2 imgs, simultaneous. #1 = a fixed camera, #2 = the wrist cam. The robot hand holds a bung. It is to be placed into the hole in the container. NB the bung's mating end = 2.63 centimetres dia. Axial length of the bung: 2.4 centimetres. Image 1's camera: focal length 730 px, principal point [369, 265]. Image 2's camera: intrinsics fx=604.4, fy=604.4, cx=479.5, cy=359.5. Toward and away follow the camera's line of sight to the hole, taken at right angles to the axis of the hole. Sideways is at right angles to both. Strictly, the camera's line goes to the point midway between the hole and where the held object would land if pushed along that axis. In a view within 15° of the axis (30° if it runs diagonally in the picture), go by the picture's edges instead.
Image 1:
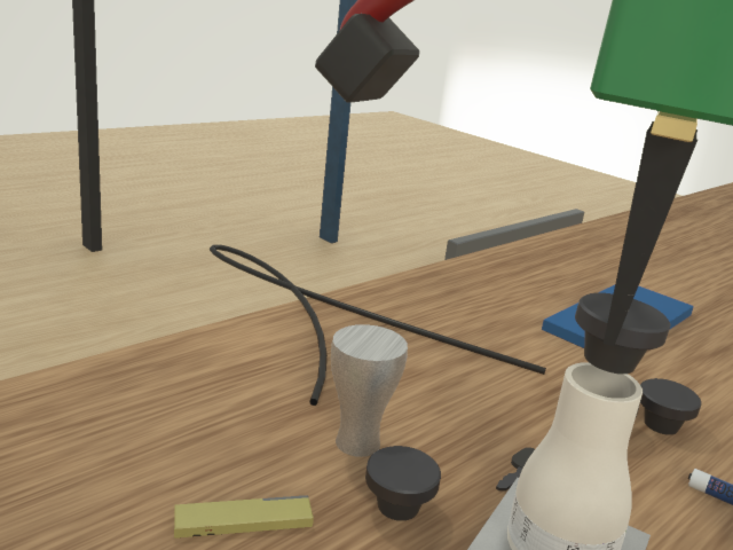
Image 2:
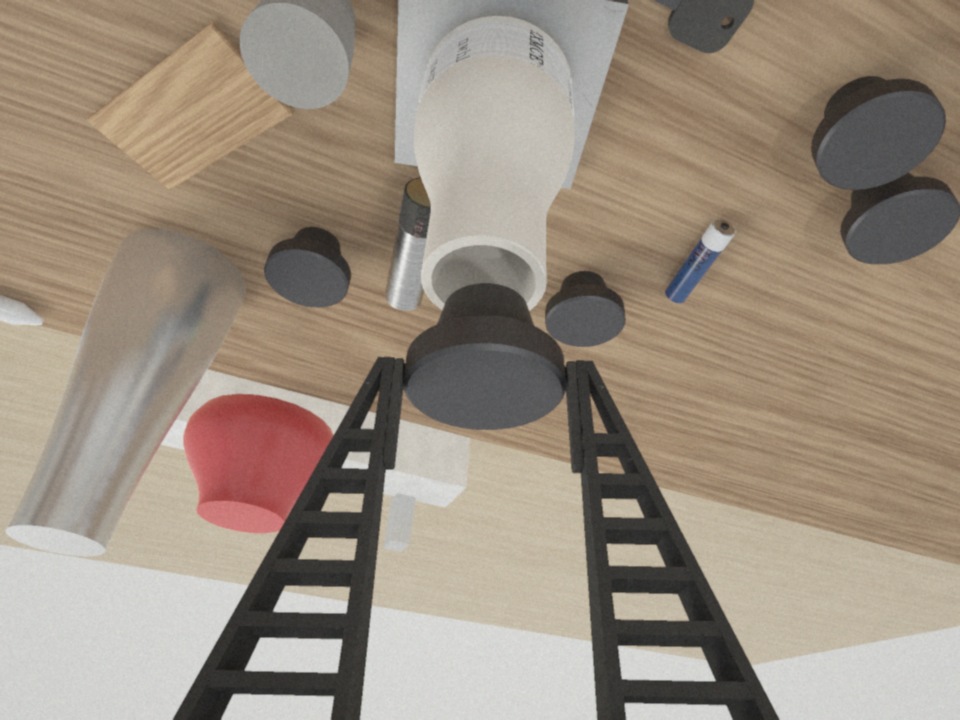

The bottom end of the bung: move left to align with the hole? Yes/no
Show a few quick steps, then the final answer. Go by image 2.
Leading end at [485, 311], hole at [483, 283]
Gap along the axis ≈ 9.0 mm
Pushed straight in, it lands at [487, 284]
Its miss has a component of 4.4 px right
Scale that way ≈ 3.89 px/mm
Offset = 4.4 / 3.89 = 1.1 mm
Answer: Yes

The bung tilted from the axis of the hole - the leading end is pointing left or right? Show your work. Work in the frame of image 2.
Leading end at [485, 311]
20 mm back along its center line: [484, 379]
If it were straight, that would be at [481, 377]
The difference has a component of 3.4 px right
At about 4.36 px/mm, that's 3.4 / 4.36 = 0.8 mm
Its tail end leans asin(0.8 / 20) = 2° that way, so its leading end points left
Answer: Left
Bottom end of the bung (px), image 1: [609, 361]
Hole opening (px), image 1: [603, 381]
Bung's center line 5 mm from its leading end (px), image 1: [612, 351]
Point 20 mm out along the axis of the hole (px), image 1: [614, 339]
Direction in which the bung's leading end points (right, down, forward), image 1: [-0.15, 0.92, 0.35]
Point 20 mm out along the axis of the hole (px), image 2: [478, 345]
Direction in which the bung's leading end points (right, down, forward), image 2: [0.02, -0.83, 0.56]
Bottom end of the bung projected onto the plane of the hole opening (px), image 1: [604, 380]
